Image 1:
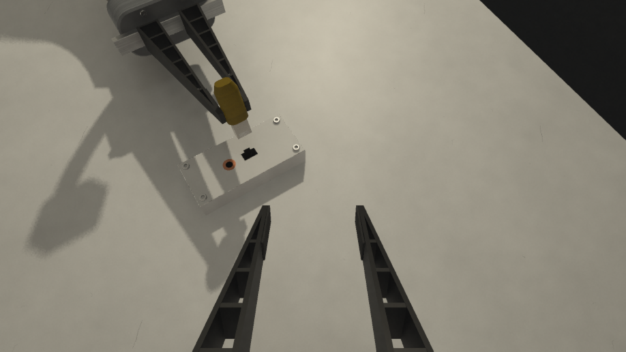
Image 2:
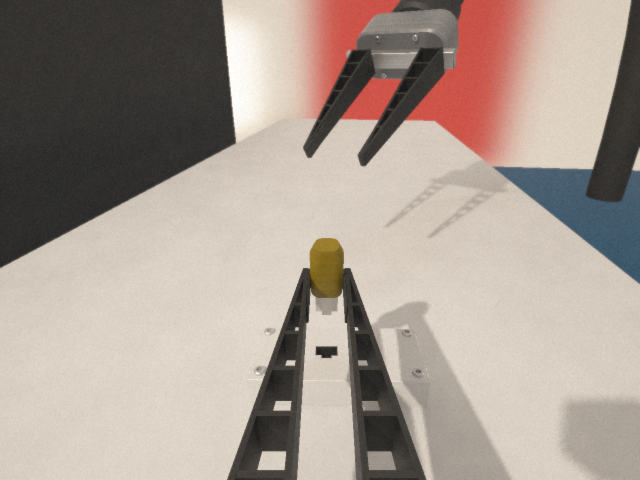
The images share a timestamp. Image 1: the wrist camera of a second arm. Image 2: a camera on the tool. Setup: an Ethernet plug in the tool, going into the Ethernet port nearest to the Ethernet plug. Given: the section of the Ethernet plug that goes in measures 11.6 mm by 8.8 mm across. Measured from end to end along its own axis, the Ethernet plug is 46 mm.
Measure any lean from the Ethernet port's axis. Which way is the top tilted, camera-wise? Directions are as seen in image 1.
Away from the camera.
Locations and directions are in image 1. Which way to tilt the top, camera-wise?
Toward the camera.
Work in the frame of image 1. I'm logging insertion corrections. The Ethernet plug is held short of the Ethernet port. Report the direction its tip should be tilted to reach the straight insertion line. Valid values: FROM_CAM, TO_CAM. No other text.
FROM_CAM
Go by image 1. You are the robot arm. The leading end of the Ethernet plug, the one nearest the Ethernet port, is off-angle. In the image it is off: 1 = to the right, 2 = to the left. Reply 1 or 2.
1
